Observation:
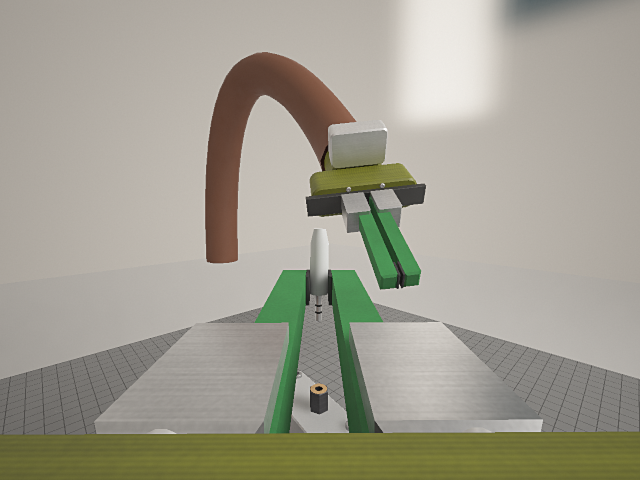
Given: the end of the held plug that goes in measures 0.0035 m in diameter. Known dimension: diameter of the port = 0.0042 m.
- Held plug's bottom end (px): (318, 320)
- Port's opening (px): (318, 388)
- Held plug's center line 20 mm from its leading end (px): (318, 281)
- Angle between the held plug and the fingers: 92°
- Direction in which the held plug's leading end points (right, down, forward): [-0.02, 1.00, 0.08]
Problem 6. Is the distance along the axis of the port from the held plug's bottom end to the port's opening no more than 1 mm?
No
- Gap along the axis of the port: 38.2 mm
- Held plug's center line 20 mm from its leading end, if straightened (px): (318, 281)
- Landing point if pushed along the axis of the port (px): (318, 392)
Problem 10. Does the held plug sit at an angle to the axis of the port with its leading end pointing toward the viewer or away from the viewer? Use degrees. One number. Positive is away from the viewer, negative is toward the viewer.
-2
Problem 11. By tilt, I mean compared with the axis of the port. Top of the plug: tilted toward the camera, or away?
Away
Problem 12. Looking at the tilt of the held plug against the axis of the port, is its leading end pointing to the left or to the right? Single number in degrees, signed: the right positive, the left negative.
-1
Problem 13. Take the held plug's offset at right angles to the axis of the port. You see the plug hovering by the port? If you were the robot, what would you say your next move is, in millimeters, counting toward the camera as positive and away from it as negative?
-3.1 mm
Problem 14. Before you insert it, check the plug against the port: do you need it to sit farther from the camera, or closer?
Farther
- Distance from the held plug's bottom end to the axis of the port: 3.1 mm
